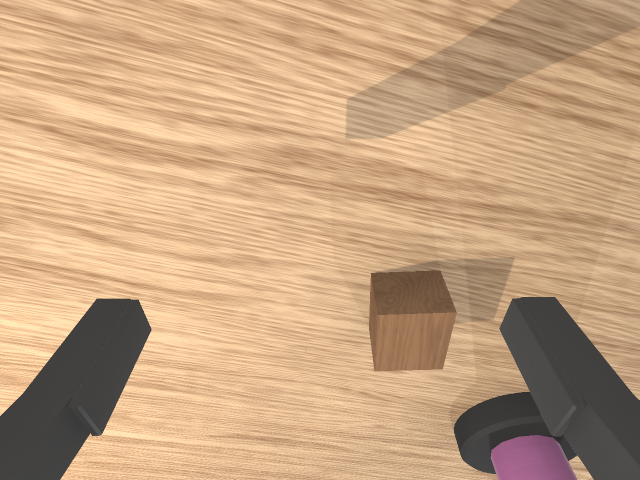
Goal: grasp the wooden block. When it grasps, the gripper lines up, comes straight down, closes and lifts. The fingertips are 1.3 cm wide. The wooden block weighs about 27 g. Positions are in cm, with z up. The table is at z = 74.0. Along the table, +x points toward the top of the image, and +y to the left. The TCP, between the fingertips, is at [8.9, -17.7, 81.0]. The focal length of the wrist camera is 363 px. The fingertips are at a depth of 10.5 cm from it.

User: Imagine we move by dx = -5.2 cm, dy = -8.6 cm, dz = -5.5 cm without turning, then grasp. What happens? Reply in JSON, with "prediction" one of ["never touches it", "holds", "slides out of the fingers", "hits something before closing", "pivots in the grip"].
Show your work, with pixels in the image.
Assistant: Open fingertips: [390, 301] and [602, 300]
Their height above the table: 1.5 cm
Way in: a finger hits the wooden block at [395, 314].
Answer: {"prediction": "hits something before closing"}
